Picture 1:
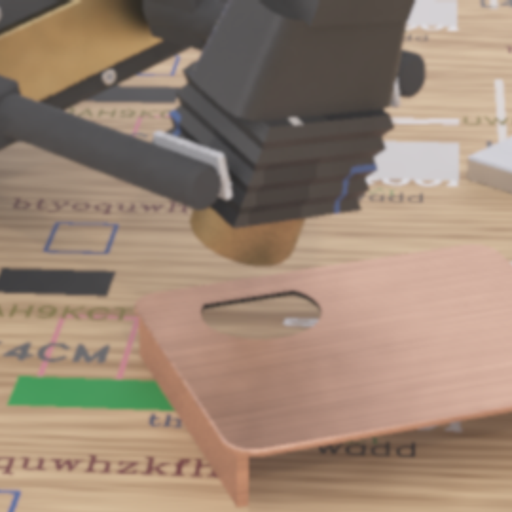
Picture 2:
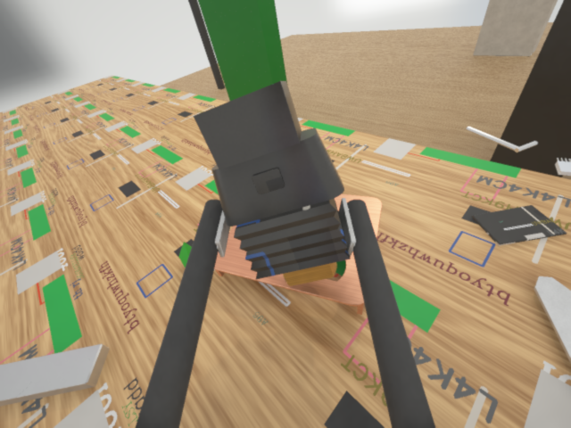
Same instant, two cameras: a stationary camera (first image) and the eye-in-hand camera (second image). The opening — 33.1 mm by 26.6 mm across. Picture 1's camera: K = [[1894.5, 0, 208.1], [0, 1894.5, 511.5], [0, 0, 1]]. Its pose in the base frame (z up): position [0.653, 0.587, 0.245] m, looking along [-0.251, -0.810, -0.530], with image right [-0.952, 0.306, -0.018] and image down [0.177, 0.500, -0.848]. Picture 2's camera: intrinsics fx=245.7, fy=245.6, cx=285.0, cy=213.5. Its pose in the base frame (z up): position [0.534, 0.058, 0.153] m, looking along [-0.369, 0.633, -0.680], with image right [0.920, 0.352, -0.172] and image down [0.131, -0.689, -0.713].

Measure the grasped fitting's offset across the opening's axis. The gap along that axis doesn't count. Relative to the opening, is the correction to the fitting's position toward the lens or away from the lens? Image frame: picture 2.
Away from the lens
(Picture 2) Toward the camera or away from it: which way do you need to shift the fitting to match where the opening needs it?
Away
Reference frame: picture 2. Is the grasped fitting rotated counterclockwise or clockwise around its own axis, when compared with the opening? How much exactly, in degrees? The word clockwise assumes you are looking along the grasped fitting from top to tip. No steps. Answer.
20.6 deg counterclockwise
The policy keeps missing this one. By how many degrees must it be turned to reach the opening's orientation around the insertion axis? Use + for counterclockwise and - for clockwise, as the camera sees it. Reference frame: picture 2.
-20.6°
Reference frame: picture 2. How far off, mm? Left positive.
6.3 mm
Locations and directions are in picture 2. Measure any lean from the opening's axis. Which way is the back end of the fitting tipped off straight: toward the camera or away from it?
The back end is tipped away from the camera.
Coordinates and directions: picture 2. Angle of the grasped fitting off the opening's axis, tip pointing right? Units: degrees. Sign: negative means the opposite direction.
9.1
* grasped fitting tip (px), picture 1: (240,236)
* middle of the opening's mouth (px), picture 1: (261,311)
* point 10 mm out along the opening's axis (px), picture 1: (260,278)
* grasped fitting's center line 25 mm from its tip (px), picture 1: (268,158)
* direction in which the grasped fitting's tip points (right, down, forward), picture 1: [-0.29, 0.75, 0.60]
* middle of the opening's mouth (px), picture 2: (320,263)
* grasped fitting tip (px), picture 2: (310,271)
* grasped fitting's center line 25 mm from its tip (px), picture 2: (297,235)
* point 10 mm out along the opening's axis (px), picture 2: (319,254)
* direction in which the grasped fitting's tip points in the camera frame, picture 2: [0.33, 0.84, 0.42]
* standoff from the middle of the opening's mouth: 15.4 mm
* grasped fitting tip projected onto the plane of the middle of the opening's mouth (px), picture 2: (313,285)
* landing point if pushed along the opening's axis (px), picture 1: (241,287)
